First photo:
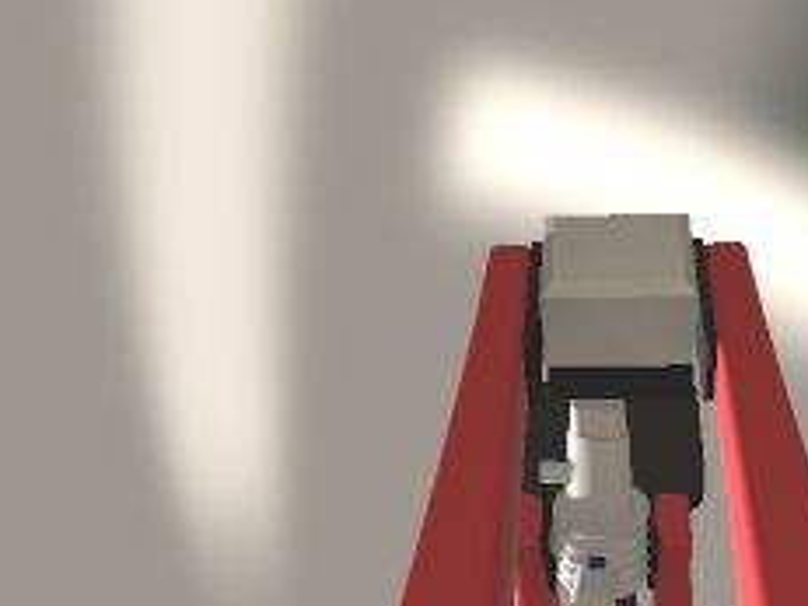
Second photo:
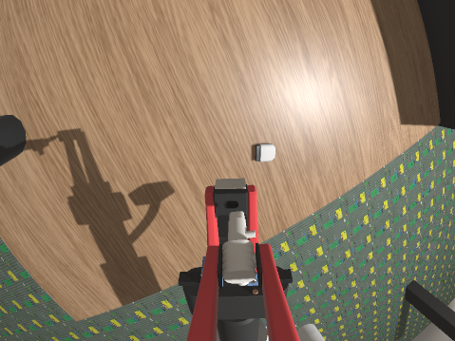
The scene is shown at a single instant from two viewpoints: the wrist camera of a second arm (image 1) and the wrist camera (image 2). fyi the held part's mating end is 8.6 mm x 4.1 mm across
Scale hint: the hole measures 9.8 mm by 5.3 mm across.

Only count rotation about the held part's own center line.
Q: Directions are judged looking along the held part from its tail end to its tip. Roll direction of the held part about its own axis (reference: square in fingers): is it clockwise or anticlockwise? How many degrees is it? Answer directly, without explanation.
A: 7° anticlockwise
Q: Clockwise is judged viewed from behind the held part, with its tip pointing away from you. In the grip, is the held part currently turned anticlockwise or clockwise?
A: anticlockwise
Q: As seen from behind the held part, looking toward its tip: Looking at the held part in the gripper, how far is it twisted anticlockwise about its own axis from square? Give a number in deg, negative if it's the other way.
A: 7
